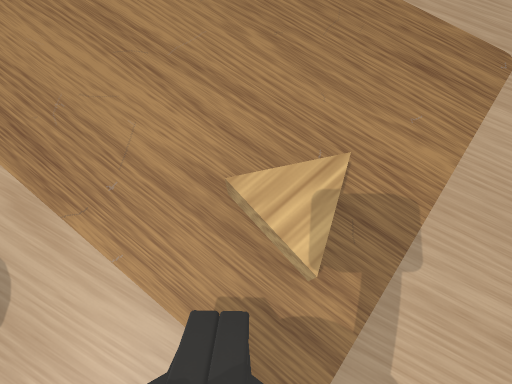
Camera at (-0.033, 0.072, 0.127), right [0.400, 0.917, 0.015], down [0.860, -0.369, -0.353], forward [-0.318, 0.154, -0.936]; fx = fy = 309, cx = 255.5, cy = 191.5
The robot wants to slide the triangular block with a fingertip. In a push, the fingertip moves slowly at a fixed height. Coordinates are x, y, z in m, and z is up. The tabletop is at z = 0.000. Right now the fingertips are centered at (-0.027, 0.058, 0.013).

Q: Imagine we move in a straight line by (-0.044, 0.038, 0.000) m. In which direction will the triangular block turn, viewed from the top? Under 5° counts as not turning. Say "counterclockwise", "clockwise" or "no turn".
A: clockwise

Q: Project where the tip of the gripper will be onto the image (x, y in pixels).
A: (269, 190)

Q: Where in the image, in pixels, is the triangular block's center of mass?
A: (294, 206)

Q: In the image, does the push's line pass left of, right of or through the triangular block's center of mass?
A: Left of it
